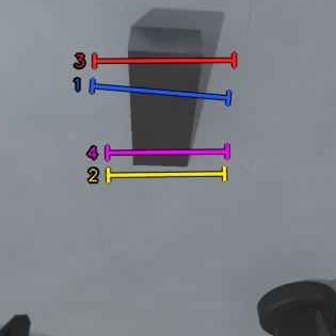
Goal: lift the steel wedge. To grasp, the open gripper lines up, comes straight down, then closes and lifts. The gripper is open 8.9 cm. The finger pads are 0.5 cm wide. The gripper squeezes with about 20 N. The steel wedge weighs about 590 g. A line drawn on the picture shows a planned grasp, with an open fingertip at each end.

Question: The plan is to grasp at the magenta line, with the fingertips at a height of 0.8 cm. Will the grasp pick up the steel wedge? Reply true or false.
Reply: false
